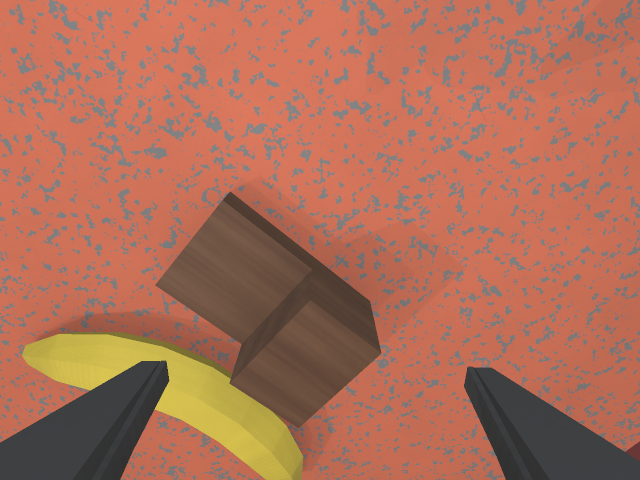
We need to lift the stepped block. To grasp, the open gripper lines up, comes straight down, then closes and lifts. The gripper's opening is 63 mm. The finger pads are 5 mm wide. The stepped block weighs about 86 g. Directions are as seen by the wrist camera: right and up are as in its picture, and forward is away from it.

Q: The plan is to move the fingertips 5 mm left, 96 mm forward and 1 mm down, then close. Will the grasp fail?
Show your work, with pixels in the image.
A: Open fingertips: (237, 302) and (376, 305)
Their height above the table: 28 mm
Way in: clear.
The fingers overlap it by 16 mm from their tips.
They meet a corner or a slope.
That's too steep for friction to hold.
Answer: Yes.

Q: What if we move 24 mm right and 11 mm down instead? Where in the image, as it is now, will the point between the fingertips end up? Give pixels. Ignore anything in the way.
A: (429, 426)

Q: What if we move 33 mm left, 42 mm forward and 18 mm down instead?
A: (213, 386)
